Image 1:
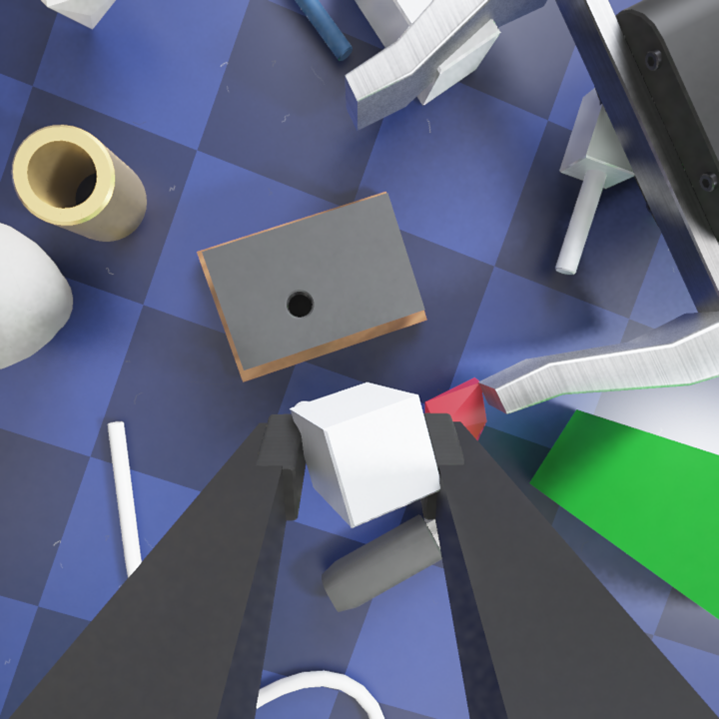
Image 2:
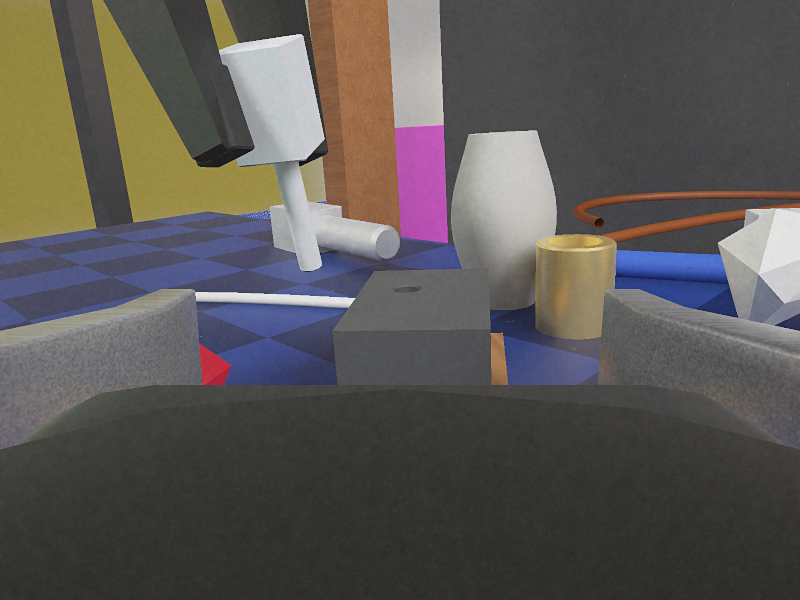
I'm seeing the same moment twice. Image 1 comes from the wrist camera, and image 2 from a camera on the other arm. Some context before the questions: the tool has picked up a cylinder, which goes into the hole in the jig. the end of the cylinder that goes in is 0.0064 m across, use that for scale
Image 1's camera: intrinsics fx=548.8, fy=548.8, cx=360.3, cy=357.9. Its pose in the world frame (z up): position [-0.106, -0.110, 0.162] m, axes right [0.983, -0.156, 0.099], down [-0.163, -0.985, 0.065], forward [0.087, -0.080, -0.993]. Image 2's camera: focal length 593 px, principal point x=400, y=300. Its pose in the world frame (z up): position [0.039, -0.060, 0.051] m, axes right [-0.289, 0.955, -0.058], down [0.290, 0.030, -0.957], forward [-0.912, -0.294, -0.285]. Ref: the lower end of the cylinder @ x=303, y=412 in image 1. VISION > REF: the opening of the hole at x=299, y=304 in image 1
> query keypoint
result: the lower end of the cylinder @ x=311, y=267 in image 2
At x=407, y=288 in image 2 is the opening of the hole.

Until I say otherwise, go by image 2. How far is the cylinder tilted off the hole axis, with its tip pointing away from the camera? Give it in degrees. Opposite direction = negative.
12
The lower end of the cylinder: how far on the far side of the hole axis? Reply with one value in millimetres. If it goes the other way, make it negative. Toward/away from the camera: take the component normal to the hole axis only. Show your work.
Tip at x=311, y=267, hole at x=407, y=288
Gap along the axis ≈ 4.5 mm
Pushed straight in, it lands at x=312, y=282
Its miss has a component of 13.2 px away from the camera
Scale that way ≈ 0.93 px/mm
Offset = 13.2 / 0.93 = 14.2 mm
So: 14.2
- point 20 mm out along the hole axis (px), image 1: x=298, y=301
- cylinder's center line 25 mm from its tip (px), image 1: x=329, y=427
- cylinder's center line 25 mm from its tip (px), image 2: x=290, y=183
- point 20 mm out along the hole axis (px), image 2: x=402, y=213
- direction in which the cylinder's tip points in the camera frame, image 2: [0.14, 0.86, 0.49]
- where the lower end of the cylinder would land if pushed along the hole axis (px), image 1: x=303, y=410
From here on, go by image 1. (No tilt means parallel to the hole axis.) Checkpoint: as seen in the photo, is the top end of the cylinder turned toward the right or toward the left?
right
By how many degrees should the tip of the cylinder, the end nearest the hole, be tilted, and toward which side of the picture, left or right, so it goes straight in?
14° to the right
